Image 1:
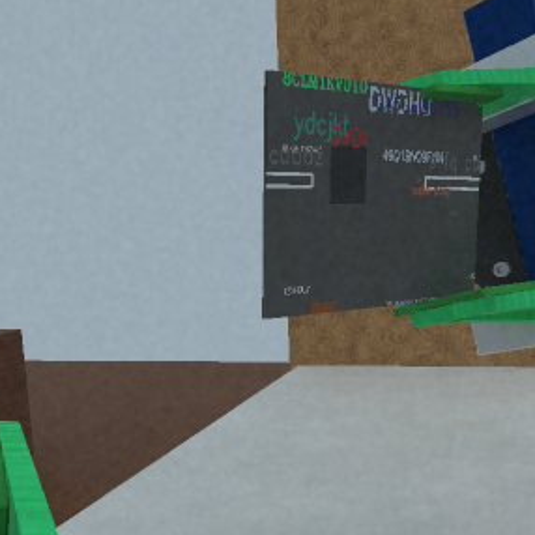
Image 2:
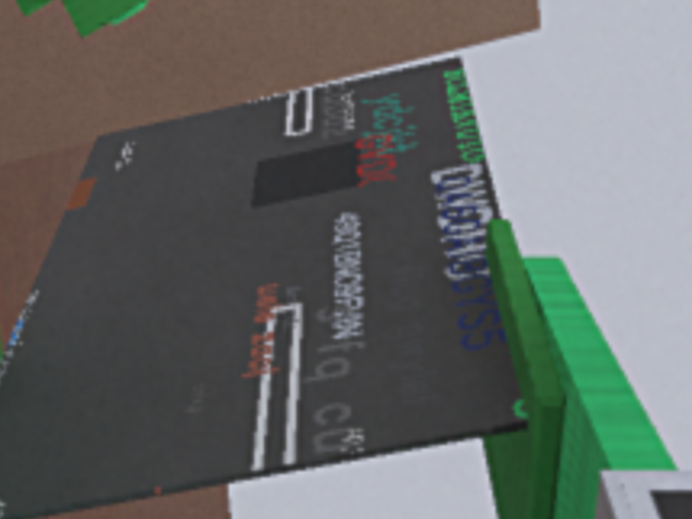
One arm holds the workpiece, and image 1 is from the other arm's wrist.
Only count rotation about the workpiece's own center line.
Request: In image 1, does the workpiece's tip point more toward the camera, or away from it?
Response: Toward
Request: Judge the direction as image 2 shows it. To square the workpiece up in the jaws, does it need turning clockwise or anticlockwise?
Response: Clockwise
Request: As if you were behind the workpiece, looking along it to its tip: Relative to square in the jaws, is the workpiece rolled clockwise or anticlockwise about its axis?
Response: Anticlockwise
